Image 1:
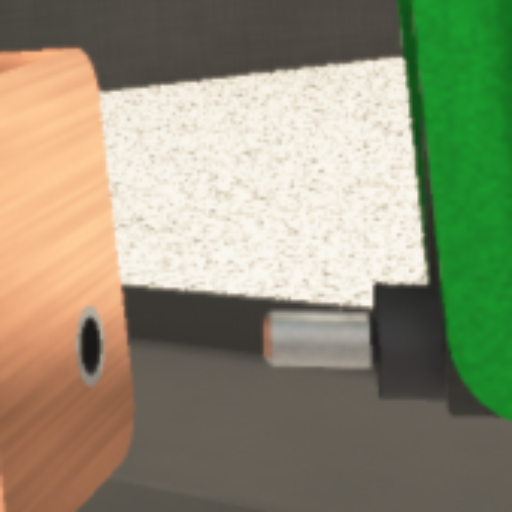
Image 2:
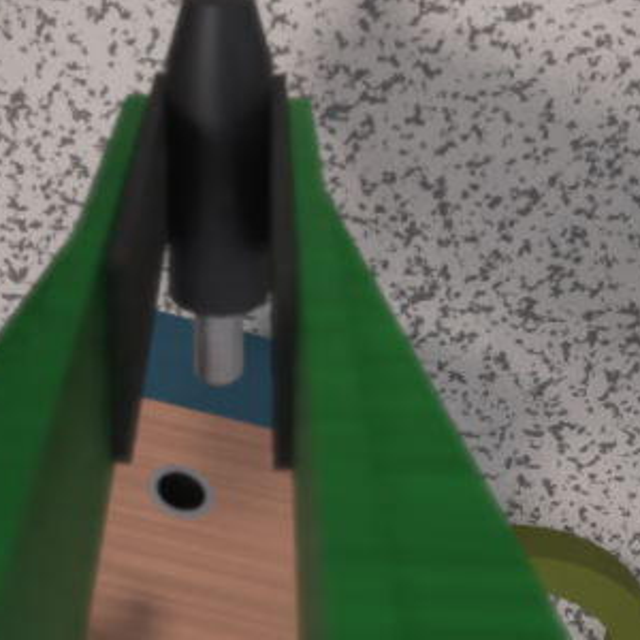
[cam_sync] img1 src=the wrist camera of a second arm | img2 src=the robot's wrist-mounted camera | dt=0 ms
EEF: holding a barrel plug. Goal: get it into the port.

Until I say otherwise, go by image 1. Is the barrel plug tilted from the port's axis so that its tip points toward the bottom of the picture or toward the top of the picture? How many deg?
0°
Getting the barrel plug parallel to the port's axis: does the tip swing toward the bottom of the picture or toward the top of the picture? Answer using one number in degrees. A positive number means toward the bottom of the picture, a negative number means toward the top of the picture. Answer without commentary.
0
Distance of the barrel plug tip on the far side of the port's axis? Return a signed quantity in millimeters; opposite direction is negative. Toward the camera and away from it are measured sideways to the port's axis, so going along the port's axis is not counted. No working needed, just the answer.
-0.4
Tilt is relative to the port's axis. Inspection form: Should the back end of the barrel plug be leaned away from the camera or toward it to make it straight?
The back end should be leaned 15° toward the camera.
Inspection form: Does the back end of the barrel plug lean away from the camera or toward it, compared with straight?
The back end leans 15° away from the camera.
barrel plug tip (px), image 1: [263, 337]
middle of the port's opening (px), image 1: [90, 345]
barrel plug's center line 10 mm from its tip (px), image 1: [366, 339]
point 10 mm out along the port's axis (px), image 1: [181, 347]
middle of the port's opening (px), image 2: [181, 491]
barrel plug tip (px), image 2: [218, 375]
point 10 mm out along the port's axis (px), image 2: [200, 427]
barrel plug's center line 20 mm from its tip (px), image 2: [218, 216]
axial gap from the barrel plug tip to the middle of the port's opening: 18.8 mm
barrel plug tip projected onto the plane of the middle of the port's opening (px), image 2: [180, 499]
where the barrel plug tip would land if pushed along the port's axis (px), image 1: [88, 333]
